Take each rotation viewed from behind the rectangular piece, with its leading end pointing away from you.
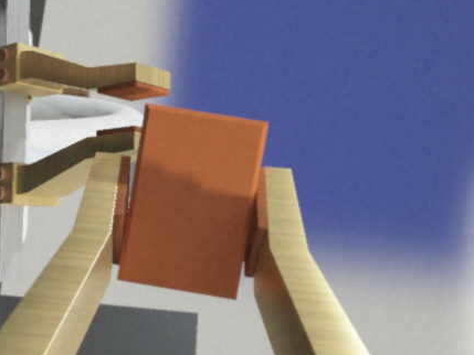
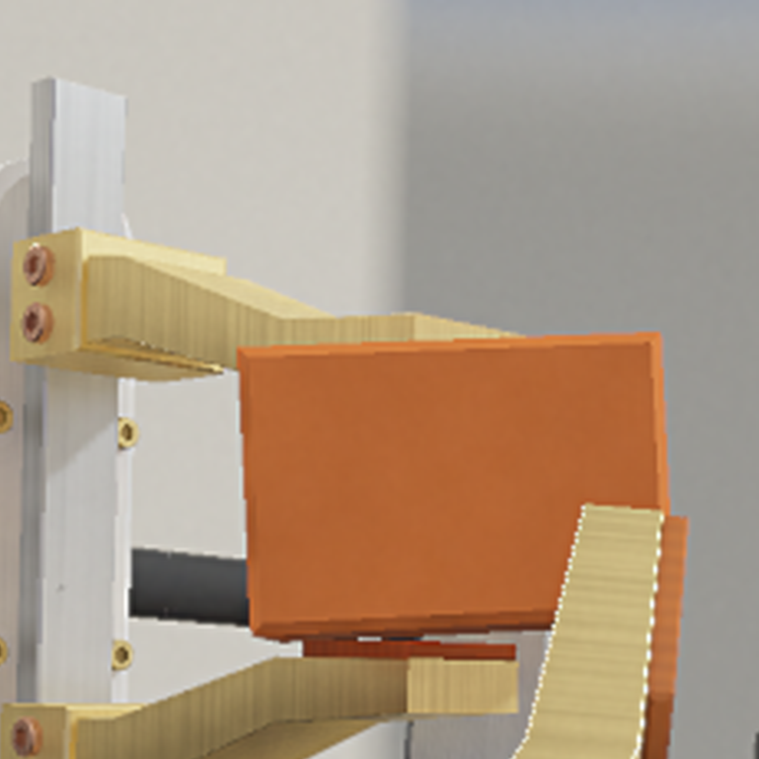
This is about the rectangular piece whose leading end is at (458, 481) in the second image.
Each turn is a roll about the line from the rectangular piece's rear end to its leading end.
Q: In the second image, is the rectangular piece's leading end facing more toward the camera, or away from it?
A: toward
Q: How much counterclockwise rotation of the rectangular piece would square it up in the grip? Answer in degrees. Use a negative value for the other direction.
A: 4
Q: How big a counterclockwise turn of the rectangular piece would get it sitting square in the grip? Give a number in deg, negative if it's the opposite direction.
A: 4
